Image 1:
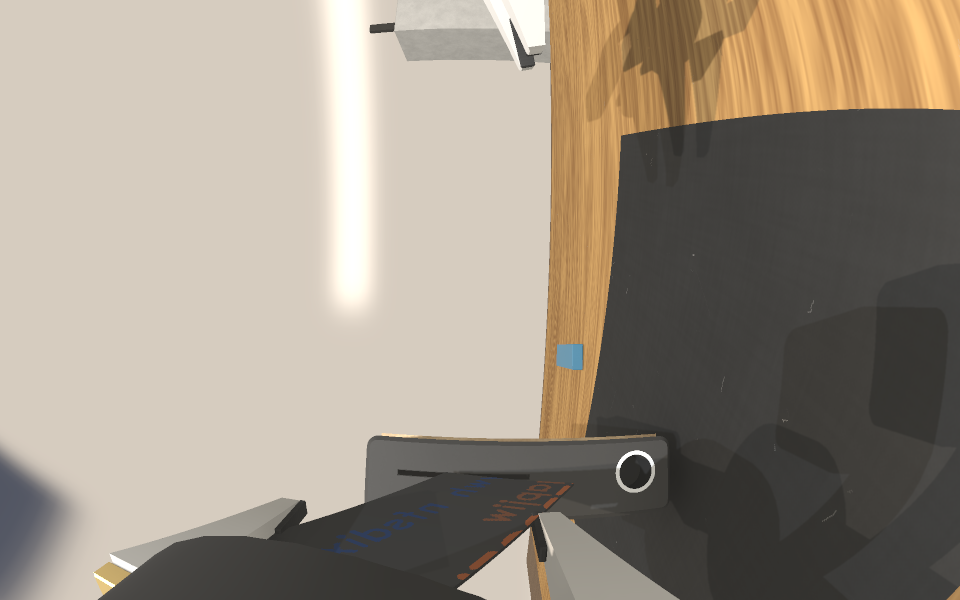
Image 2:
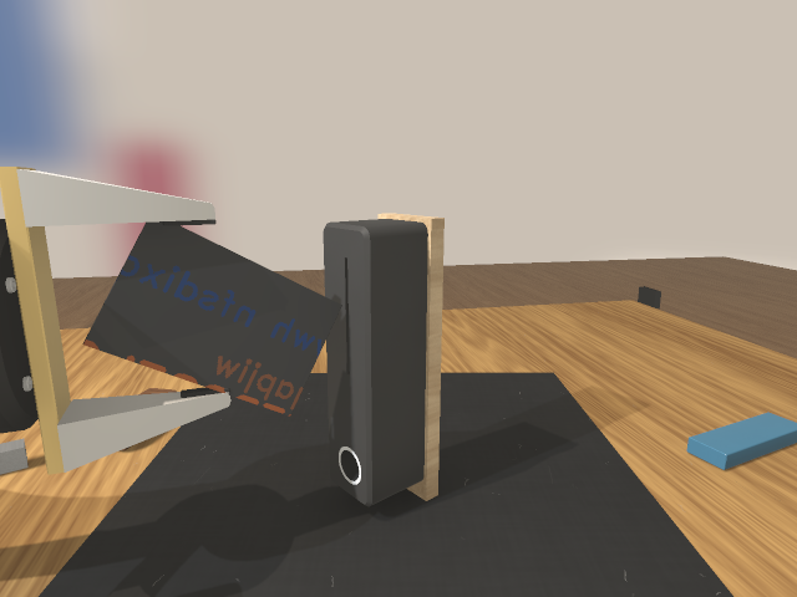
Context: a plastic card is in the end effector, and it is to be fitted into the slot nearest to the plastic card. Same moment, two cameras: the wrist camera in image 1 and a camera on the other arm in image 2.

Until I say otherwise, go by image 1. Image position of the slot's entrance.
[463, 476]
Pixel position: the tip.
[505, 479]
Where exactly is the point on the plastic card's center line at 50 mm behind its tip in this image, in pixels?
[421, 525]
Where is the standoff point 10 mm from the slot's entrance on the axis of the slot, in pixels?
[462, 477]
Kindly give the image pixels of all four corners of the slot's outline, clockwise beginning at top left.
[398, 469], [528, 474], [528, 479], [398, 474]
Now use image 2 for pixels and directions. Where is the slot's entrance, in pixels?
[346, 317]
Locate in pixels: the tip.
[316, 359]
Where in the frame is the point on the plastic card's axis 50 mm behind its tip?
[210, 315]
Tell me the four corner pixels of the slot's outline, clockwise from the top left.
[344, 258], [347, 258], [349, 374], [346, 373]
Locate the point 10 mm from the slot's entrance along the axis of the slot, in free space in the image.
[328, 321]
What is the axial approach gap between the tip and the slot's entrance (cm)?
1.71 cm
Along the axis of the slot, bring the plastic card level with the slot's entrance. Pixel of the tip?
[347, 351]
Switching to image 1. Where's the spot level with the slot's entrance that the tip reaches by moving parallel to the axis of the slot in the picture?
[502, 476]
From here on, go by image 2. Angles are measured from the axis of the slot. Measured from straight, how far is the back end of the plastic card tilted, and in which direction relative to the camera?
2°, away from the camera
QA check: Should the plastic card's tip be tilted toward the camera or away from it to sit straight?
The tip should be tilted 2° away from the camera.
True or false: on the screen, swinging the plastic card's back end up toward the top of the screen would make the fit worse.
True
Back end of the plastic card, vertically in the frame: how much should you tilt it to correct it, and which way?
33°, down
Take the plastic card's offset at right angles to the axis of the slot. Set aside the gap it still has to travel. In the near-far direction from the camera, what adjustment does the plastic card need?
Move it nearer the camera.
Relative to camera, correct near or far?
Near
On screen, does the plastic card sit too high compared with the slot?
No
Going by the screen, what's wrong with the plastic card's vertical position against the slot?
It's low
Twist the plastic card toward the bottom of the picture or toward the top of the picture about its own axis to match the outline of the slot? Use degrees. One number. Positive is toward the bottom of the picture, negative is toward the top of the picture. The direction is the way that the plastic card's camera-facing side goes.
1
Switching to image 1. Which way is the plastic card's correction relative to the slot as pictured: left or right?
Left
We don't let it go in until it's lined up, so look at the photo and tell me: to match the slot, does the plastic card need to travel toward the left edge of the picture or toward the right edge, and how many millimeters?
Toward the left edge, 16.4 mm
